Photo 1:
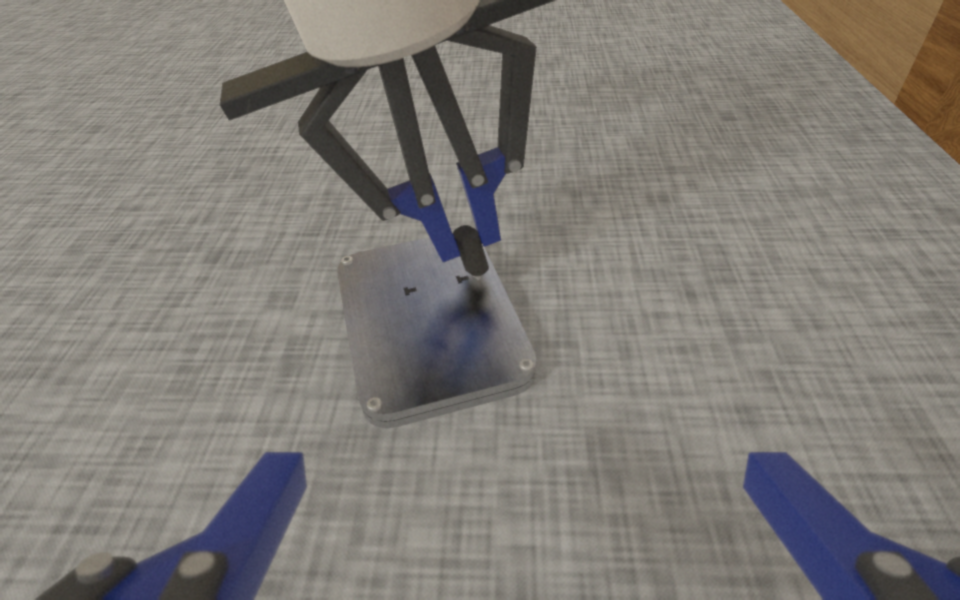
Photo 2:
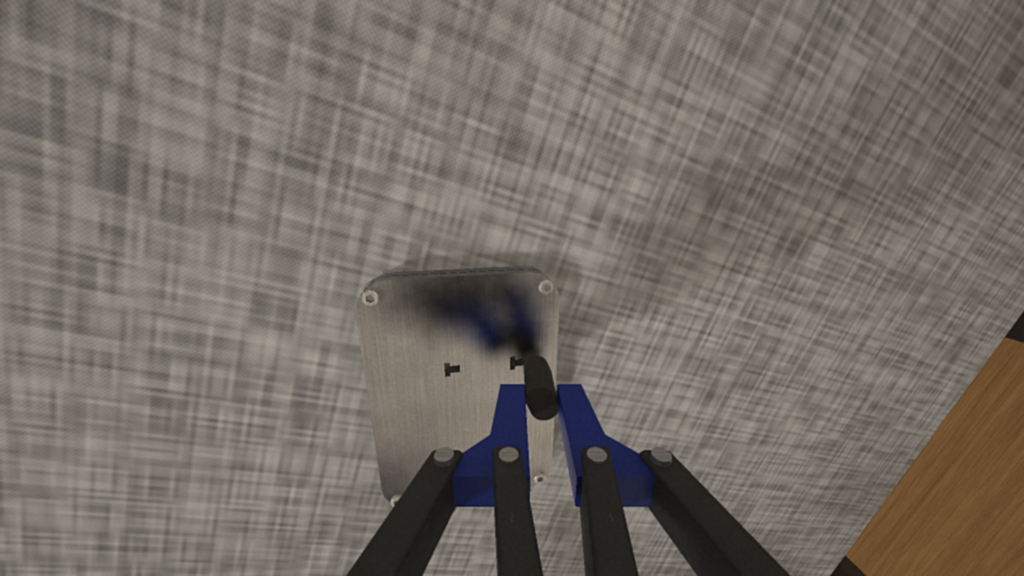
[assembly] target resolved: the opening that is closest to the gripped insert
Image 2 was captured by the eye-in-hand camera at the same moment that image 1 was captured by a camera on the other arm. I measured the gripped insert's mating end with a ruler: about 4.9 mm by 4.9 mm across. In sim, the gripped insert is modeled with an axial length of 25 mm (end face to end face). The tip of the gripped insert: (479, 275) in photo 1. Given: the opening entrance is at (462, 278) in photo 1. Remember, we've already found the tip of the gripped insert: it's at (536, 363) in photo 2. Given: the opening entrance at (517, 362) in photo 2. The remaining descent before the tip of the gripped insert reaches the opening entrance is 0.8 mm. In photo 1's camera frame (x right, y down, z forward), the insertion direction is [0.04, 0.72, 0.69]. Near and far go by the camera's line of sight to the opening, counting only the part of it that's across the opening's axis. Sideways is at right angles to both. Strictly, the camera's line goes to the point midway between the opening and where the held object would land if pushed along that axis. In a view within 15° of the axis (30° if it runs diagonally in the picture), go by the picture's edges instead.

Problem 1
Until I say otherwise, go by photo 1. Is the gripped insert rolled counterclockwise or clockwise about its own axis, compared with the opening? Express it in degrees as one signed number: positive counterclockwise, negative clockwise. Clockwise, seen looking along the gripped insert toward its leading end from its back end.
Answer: +24
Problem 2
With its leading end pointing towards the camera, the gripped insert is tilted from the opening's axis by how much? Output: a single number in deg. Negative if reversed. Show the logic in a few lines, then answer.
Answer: If it were straight, the gripped insert would be seen about 49° from end-on
It's seen about 48° from end-on
Its back end leans 49 - 48 = 1° towards the camera, so its leading end points away from the camera
So: -1
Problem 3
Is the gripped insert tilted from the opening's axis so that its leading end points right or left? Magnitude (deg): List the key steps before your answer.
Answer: Leading end at (479, 275)
20 mm back along its center line: (468, 242)
If it were straight, that would be at (477, 239)
The difference has a component of 8.9 px left
At about 2.33 px/mm, that's 8.9 / 2.33 = 3.8 mm
Its back end leans asin(3.8 / 20) = 11° that way, so its leading end points right
So: Right, 11°
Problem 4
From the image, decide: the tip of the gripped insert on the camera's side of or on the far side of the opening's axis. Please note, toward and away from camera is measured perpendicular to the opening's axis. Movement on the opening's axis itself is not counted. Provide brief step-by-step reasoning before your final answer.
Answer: Photo 1: leading end at (479, 275), opening at (462, 278)
Photo 2: leading end at (536, 363), opening at (517, 362)
Let g be the gap along the axis, d the offset away from photo 1's camera, and s the offset to the right in photo 1
s ≈ 7.5 mm
In photo 1 it looks 1.0 mm out along the axis: 0.75 g + 0.66 d - 0.01 s = 1.0
In photo 2 it looks 3.2 mm out along the axis: 0.54 g - 0.71 d + 0.45 s = 3.2
Solving: g = 0.7 mm, d = 0.8 mm
So: Far side
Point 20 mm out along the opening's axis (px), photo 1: (459, 243)
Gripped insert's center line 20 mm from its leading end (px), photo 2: (540, 395)
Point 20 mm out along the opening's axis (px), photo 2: (529, 393)
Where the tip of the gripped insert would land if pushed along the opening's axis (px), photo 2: (536, 362)
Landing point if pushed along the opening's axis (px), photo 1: (479, 276)
